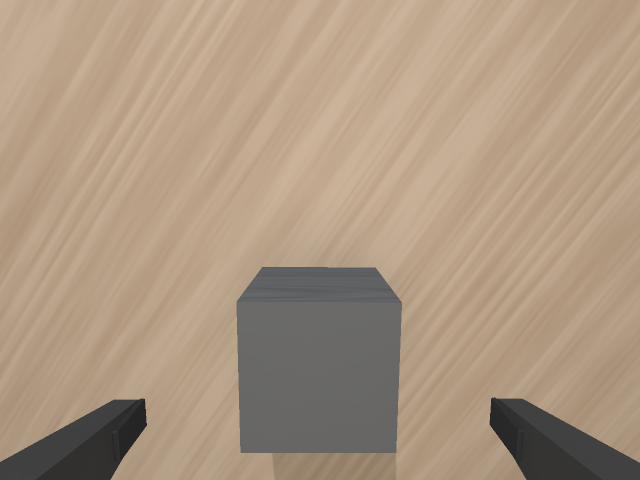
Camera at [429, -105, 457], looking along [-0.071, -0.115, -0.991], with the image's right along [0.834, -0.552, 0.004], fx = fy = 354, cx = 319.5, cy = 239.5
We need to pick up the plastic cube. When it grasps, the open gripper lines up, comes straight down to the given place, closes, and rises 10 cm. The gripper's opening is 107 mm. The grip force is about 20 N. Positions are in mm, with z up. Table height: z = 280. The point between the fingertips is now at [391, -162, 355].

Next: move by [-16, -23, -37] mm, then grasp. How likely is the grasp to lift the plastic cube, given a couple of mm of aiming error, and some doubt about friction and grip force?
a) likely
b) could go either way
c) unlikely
a
